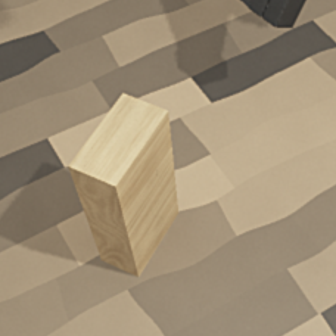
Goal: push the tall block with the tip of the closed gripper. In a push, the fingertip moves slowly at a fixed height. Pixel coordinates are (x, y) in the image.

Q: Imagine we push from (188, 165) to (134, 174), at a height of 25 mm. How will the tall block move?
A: It slides, and turns counterclockwise by about 20° (seen from above).

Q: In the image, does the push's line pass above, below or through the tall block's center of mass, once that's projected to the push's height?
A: Above it

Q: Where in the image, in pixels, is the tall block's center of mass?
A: (131, 192)
